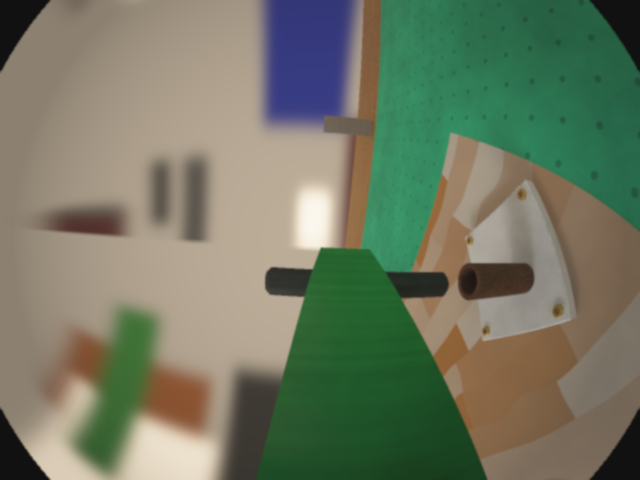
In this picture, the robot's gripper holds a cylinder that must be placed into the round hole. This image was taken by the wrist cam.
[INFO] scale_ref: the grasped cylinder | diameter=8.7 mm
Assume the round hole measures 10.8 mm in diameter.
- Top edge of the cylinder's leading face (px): (444, 275)
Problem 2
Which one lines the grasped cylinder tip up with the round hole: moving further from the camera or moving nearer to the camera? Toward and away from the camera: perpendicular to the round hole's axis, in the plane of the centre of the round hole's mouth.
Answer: Further
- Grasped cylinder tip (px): (444, 284)
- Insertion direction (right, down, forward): [1.00, 0.05, 0.03]
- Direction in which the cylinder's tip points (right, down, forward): [1.00, 0.05, 0.03]
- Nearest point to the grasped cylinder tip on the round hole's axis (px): (438, 282)
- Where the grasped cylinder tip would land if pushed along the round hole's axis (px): (474, 283)
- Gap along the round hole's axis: 15 mm
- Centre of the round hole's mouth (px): (468, 281)
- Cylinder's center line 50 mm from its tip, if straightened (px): (298, 282)
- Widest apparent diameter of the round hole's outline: 27 px
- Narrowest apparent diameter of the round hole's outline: 16 px
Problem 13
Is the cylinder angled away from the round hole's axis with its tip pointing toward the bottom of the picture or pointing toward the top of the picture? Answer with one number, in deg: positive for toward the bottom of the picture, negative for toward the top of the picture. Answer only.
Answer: 0
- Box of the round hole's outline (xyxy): [460, 267, 476, 295]
